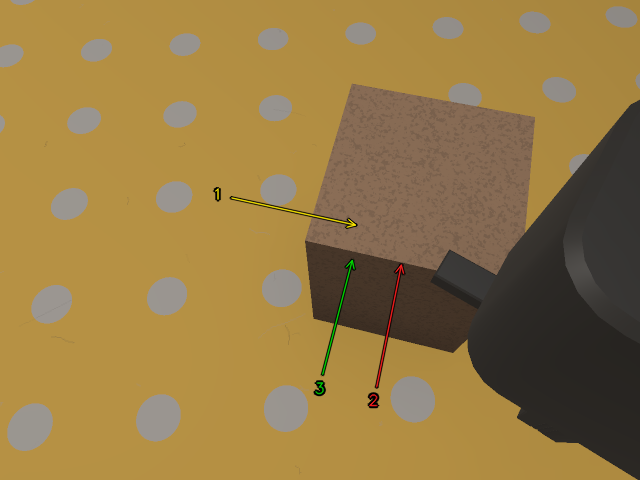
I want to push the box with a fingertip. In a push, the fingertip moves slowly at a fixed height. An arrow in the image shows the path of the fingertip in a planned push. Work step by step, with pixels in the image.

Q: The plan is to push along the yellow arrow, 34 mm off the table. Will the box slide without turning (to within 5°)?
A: Center of mass: (407, 232)
Path: (231, 197) to (355, 225)
Looking along the push, its line passes 1 mm left of the center of mass.
That leaves almost no lever to turn it.
Answer: Yes
